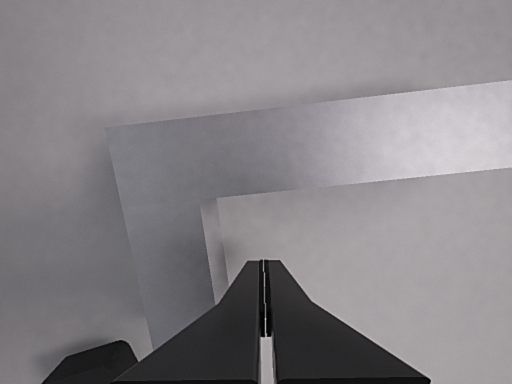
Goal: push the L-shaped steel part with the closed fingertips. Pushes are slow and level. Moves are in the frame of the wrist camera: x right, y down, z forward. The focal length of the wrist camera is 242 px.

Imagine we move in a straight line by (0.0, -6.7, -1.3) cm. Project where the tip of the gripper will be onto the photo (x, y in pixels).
(265, 99)

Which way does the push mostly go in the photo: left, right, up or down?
up

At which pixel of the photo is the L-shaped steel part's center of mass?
(262, 192)

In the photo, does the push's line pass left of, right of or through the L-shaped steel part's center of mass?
Through it

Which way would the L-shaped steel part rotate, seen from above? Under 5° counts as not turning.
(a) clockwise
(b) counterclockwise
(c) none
c
